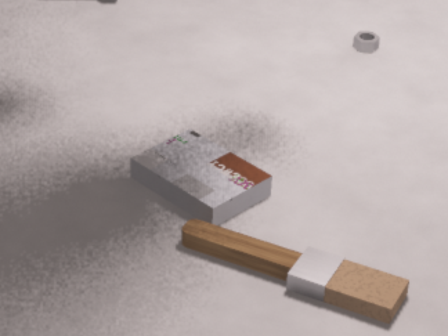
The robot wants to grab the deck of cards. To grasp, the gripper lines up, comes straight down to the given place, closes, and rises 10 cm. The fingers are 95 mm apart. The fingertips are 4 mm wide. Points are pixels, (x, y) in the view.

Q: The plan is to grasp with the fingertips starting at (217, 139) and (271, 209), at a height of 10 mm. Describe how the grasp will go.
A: It slips out as the fingers close.
